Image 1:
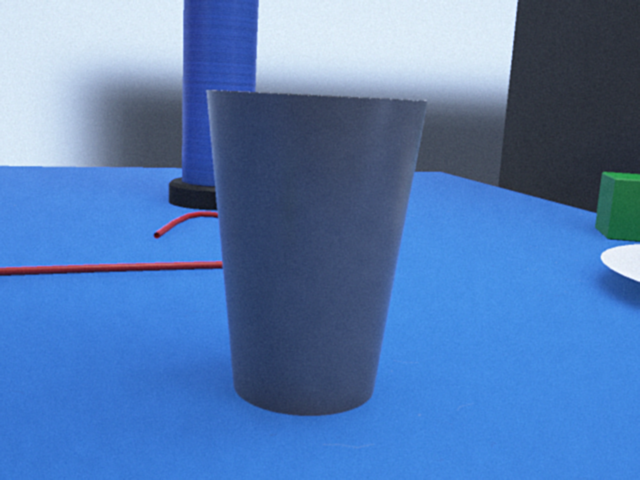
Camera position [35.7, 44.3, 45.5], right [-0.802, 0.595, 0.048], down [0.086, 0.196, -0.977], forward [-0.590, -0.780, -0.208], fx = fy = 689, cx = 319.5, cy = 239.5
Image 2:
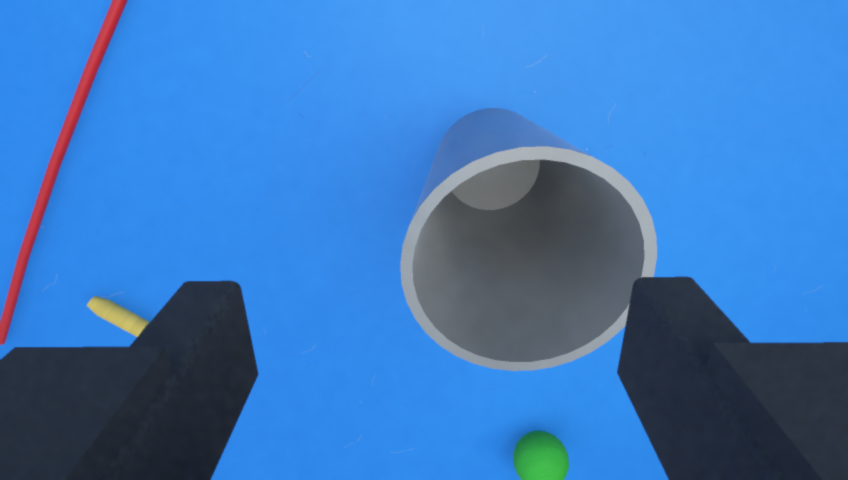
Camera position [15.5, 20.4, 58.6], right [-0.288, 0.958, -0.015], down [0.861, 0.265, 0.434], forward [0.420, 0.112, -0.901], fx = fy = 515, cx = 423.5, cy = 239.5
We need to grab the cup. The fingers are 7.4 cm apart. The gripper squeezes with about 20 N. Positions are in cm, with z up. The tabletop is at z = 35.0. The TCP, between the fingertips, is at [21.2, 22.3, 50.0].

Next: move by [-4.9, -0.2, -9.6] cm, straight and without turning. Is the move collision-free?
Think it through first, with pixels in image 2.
Path of the gripper's tip: [435, 327] to [471, 35]
Height above the table: 15.0 cm to 5.4 cm
After 5.2 cm, a finger hits the cup at [630, 187].
Answer: No

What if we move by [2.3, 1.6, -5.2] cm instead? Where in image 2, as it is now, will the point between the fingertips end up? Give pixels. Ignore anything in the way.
[461, 299]

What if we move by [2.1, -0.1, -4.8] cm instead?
[410, 287]

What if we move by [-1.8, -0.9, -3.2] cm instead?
[422, 181]

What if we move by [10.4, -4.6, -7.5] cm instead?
[250, 393]

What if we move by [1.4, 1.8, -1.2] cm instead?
[489, 362]

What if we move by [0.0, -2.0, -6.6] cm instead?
[373, 186]

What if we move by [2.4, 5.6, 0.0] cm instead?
[636, 467]

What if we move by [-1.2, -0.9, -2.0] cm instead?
[410, 222]
